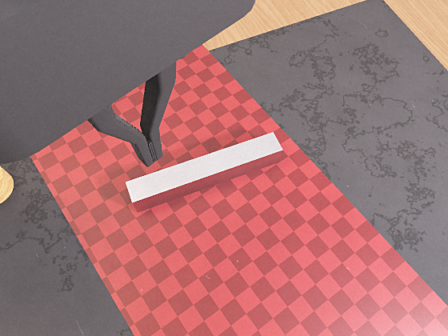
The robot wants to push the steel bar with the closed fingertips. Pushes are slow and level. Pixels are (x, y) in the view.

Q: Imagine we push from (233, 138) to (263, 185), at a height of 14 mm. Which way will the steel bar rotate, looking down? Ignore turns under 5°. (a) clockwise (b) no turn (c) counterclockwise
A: a

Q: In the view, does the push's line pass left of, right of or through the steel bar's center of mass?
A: Right of it

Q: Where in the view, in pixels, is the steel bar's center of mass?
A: (206, 171)

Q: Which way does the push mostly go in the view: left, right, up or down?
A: down
